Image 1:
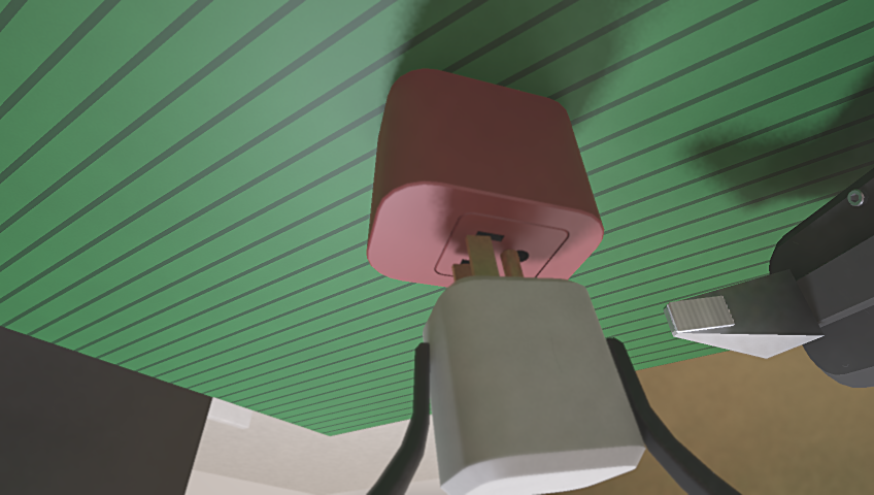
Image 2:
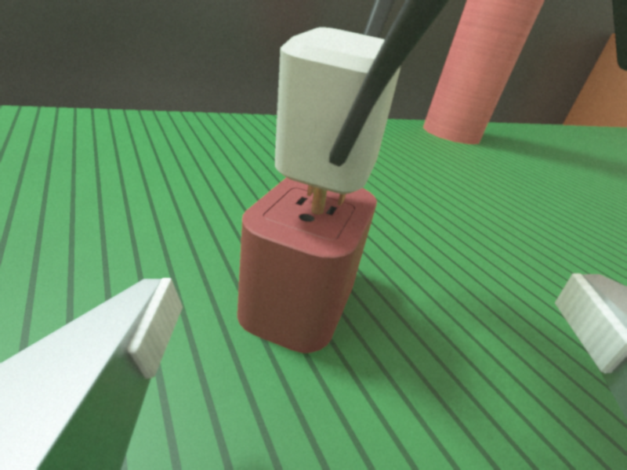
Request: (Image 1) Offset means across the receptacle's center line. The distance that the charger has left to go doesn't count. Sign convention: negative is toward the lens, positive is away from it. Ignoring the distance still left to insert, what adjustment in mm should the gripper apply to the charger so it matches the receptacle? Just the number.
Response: 4
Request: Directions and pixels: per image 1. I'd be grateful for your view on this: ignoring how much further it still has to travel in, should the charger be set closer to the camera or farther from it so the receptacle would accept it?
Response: farther
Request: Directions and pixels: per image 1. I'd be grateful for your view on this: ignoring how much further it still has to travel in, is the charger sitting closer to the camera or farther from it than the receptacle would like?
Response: closer
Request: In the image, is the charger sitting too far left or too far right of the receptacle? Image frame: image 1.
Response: Left
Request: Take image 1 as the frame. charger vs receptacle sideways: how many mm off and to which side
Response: 3 mm, left
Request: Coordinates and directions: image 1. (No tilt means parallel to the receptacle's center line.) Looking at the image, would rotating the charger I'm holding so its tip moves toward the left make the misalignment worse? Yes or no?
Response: Yes
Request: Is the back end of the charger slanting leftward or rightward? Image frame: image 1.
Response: It slants rightward.
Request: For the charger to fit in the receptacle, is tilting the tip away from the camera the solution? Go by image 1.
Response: Yes
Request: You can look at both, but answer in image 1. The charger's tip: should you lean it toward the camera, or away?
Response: away
